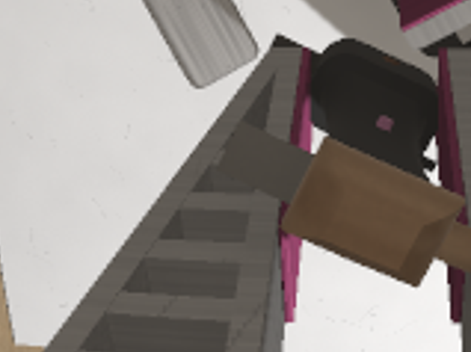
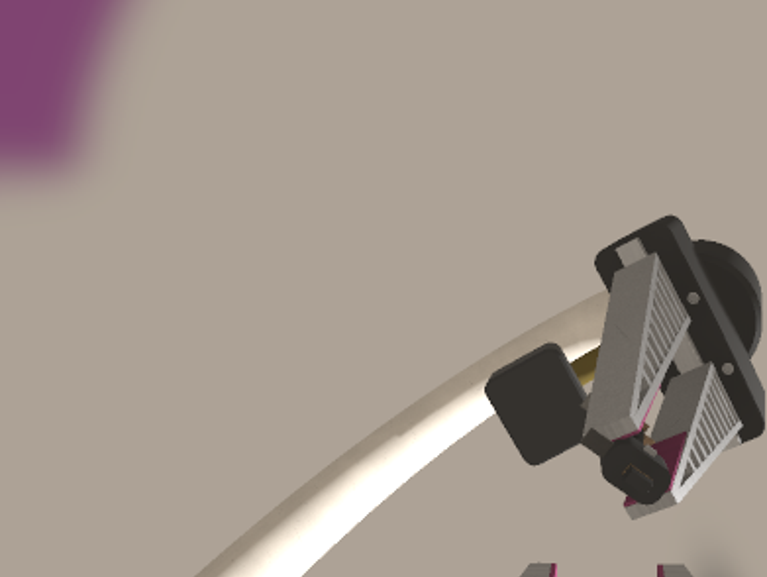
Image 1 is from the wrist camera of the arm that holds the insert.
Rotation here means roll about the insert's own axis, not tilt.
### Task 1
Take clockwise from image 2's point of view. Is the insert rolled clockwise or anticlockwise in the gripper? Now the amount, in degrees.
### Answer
Anticlockwise, 25°
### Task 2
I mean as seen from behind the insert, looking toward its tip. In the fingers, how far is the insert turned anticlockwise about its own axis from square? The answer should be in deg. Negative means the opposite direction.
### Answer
-25
